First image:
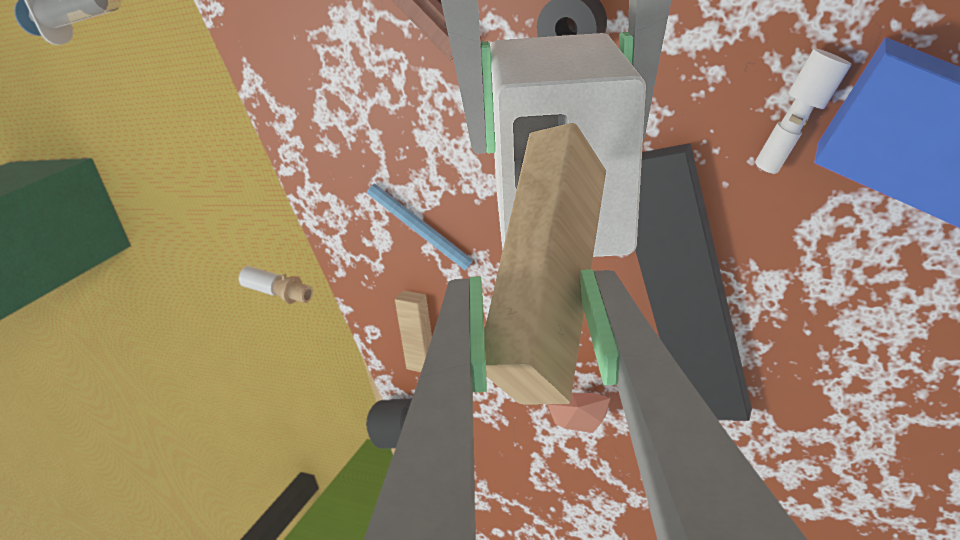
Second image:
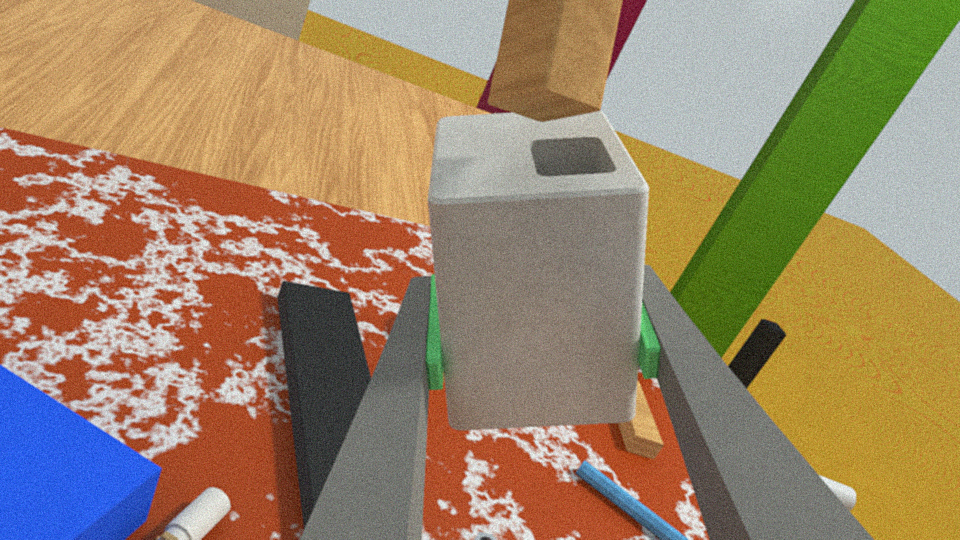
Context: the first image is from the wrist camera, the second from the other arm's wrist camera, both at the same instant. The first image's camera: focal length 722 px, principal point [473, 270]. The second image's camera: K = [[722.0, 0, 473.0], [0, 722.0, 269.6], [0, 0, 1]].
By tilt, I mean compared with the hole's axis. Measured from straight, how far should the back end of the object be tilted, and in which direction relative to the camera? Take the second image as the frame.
31°, toward the camera

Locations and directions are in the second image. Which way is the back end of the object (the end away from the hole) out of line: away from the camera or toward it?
Away from the camera

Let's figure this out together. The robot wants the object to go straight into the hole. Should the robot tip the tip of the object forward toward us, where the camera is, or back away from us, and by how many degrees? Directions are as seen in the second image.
Back away from us, 31 degrees.

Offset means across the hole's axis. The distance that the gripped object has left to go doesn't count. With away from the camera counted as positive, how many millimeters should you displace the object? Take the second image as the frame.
4 mm

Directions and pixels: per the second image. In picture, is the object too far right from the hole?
No

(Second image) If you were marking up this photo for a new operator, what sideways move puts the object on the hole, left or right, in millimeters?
Right, 4 mm

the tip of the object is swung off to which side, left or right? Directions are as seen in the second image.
left
